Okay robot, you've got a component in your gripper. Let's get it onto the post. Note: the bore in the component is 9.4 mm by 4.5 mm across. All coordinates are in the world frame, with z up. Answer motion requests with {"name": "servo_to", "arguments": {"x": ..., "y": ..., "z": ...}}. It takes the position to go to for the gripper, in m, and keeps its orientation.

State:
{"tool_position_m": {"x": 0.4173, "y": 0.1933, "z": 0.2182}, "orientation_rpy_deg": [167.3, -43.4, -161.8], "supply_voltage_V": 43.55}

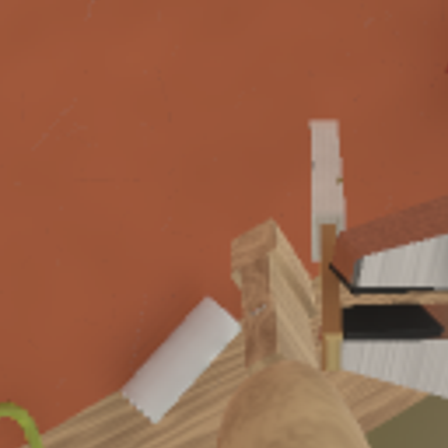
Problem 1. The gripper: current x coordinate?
0.4173 m
